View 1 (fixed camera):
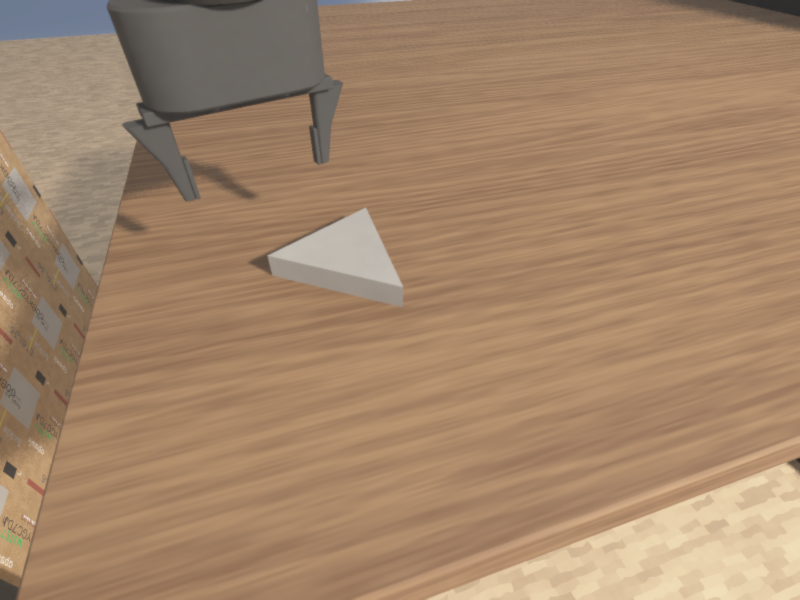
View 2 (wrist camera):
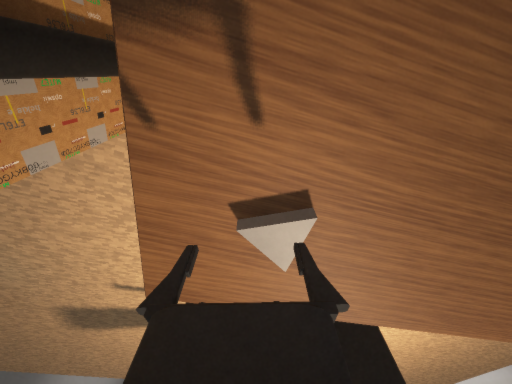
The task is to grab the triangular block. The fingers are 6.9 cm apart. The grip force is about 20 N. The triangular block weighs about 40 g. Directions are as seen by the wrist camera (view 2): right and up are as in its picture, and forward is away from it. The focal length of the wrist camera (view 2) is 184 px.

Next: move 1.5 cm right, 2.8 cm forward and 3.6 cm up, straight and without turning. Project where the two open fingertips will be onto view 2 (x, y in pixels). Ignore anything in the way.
(225, 197) and (304, 195)

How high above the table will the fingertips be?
0.9 cm

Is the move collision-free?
Yes
